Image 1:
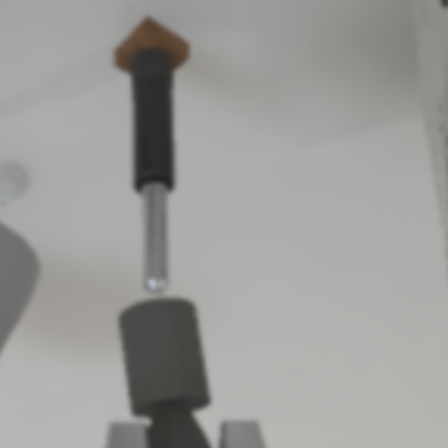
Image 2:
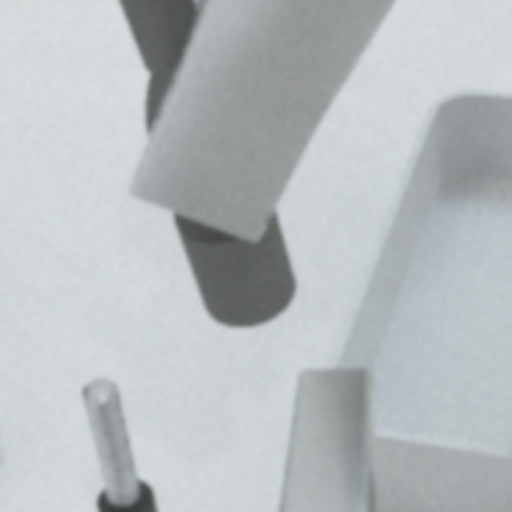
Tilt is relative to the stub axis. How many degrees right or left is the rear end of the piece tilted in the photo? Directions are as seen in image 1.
6.8° right.
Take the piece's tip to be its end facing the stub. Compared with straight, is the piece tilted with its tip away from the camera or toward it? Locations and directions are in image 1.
It's tilted with its tip toward the camera.
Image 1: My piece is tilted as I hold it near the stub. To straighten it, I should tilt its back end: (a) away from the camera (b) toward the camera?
b
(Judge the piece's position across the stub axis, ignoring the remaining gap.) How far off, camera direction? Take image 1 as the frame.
31.2 mm too close to the camera.
